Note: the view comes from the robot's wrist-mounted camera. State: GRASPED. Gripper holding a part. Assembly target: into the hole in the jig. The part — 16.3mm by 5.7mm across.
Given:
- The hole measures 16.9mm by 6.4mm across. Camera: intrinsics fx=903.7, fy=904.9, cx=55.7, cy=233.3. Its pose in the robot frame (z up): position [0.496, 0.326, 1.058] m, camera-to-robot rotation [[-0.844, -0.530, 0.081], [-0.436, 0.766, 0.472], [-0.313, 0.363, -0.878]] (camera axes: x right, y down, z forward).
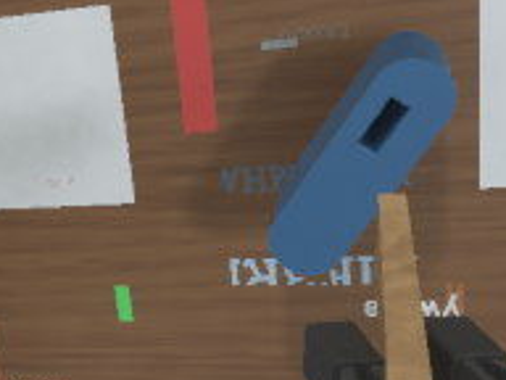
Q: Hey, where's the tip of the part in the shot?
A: x=390, y=228
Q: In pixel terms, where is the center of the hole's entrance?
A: x=383, y=126
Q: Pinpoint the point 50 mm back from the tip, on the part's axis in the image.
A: x=398, y=326
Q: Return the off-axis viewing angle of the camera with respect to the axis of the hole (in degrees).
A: 15 deg
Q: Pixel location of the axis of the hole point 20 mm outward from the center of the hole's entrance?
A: x=383, y=144
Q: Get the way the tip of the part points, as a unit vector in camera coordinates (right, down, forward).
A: [0.30, -0.34, 0.89]
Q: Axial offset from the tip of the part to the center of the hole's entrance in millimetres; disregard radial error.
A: Hard to tell when looking along the axis: roughly 66 to 97 mm. A side view would settle it.
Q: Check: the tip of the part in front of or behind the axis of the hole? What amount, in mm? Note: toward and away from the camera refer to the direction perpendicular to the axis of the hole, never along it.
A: behind, 0.9 mm
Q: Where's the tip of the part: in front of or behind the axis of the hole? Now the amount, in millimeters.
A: behind, 0.9 mm
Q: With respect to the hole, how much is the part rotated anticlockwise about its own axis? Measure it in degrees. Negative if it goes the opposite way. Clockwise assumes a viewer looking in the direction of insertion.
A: 33
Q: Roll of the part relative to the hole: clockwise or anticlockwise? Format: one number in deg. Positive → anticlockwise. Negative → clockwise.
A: 33
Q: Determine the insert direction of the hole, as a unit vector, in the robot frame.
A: [0.00, 0.00, -1.00]
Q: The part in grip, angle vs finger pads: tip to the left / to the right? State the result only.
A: right
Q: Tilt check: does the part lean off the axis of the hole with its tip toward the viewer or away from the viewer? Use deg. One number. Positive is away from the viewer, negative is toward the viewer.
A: 1
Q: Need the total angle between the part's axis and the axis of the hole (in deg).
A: 1 deg
